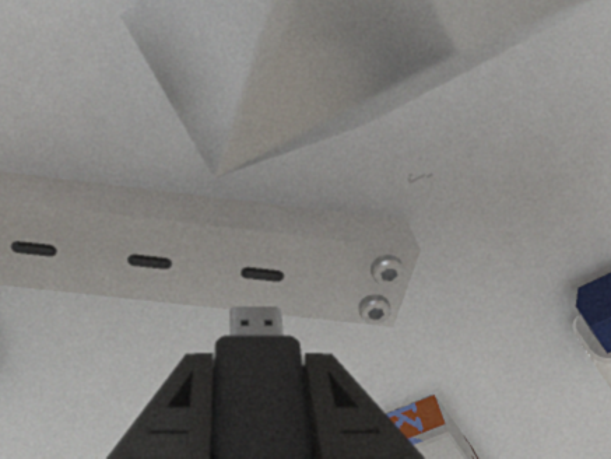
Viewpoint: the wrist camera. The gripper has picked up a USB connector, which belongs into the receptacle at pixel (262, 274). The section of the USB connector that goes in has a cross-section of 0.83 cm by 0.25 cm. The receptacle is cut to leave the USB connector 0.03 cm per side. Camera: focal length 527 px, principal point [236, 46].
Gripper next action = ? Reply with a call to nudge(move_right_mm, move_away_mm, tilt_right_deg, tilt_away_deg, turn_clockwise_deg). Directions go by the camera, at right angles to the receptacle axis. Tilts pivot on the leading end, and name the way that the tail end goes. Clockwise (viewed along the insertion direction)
nudge(1.6, 10.2, 0, 0, 8)
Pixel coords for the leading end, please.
[255, 310]
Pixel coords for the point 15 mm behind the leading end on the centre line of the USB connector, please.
[259, 404]
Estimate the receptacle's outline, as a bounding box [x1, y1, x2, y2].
[240, 266, 284, 282]
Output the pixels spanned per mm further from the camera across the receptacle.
3.9
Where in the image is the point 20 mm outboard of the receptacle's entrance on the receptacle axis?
[268, 369]
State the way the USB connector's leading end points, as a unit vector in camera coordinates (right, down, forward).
[0.00, -0.37, 0.93]
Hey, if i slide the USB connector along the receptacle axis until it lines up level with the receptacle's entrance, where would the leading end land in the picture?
[251, 233]
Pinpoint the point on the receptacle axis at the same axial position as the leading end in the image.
[267, 355]
